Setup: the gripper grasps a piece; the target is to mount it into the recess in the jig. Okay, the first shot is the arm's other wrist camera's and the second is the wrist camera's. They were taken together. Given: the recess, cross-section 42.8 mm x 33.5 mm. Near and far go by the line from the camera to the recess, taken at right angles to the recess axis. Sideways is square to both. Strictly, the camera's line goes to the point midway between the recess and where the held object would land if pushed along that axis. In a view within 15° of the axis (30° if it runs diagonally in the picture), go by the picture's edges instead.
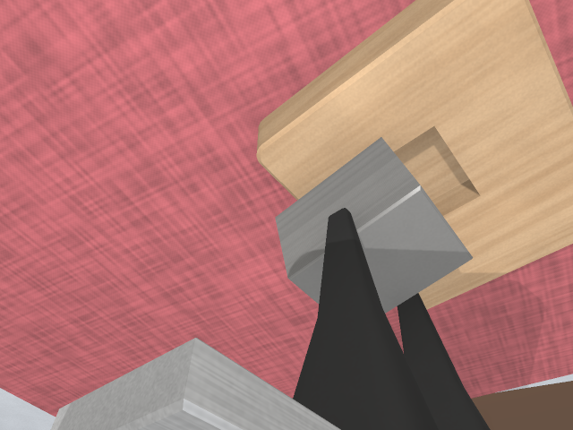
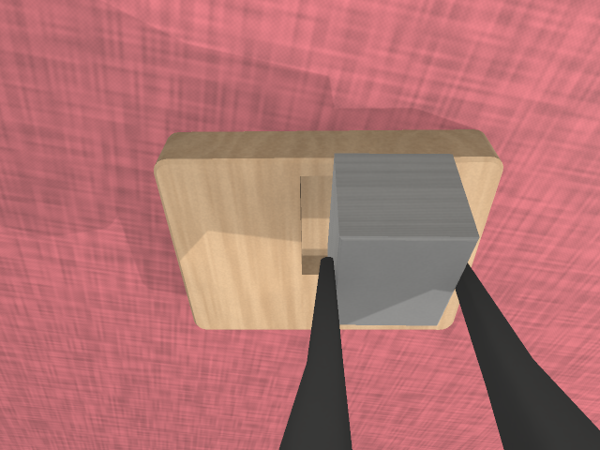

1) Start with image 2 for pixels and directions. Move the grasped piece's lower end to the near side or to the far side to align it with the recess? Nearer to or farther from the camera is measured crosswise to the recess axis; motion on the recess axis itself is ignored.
Far side
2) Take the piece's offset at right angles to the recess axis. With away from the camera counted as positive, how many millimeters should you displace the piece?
11 mm
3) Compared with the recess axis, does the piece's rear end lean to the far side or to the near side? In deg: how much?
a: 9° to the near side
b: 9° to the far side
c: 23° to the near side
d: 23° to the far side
b
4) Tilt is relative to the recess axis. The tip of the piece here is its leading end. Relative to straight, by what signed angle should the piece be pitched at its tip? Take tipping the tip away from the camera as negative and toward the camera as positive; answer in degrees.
-9°
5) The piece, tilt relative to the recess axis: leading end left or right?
Right
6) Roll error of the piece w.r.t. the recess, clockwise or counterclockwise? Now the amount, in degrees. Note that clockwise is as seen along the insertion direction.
1° clockwise
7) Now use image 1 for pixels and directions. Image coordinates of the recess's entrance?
(398, 198)
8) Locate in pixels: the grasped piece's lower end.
(353, 208)
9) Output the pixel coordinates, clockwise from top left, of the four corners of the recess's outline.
(317, 200), (434, 125), (480, 195), (371, 254)
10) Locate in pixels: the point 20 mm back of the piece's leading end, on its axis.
(371, 246)
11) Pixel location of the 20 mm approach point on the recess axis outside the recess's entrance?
(413, 239)
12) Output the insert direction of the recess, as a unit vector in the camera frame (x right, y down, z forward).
[-0.02, -0.64, 0.77]
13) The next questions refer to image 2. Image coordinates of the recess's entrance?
(351, 229)
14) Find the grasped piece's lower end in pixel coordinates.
(382, 204)
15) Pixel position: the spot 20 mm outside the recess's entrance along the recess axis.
(356, 273)
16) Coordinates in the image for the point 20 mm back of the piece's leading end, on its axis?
(390, 256)
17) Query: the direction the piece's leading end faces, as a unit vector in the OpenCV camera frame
[0.01, -0.76, 0.65]
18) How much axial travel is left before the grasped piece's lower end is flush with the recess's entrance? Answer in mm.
3 mm
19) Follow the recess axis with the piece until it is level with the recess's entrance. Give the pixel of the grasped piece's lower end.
(381, 197)
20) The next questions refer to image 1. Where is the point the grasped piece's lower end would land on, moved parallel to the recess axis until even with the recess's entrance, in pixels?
(352, 202)
